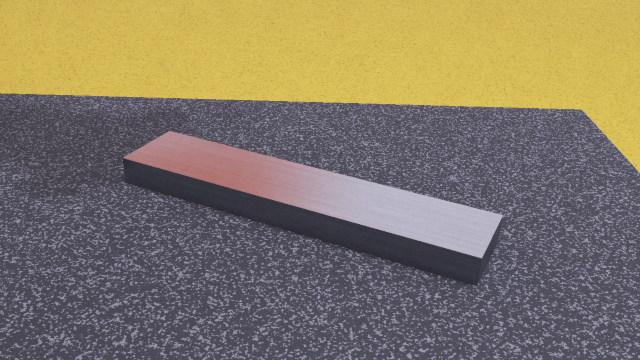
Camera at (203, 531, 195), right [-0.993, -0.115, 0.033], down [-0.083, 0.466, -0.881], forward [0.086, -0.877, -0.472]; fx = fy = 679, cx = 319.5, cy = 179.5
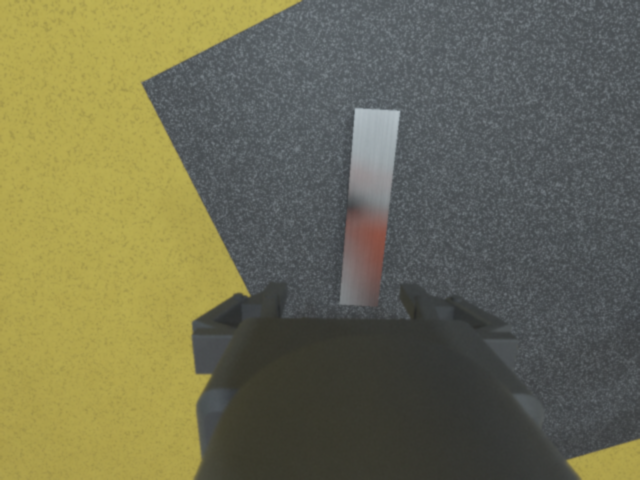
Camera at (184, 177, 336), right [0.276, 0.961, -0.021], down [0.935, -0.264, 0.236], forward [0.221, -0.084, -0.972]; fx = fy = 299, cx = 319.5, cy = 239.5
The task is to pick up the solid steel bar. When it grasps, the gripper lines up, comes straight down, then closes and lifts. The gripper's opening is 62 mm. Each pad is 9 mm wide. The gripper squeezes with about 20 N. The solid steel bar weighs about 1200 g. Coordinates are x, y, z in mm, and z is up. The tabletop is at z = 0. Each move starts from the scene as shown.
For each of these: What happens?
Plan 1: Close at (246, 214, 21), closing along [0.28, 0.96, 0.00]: The fingers miss it, and close on air.
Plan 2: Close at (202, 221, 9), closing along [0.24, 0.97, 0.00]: It swings in the fingers, since they grip too far from its center of mass.
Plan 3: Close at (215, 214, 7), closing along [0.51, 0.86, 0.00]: It swings in the fingers, since they grip too far from its center of mass.
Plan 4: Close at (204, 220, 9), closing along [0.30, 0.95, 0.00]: It swings in the fingers, since they grip too far from its center of mass.
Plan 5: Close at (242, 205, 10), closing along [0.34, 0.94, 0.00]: It's held firmly, and lifts cleanly.
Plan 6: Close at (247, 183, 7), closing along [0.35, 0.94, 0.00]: A finger hits the solid steel bar on the way in.
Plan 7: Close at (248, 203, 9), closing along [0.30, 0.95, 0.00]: It's held firmly, and lifts cleanly.
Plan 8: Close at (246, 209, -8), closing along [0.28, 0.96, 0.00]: A finger hits the table on the way in.
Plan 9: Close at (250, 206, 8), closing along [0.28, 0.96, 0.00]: It's held firmly, and lifts cleanly.
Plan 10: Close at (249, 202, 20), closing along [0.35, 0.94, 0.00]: The fingers miss it, and close on air.
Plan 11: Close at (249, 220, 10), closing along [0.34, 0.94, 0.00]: A finger hits the solid steel bar on the way in.
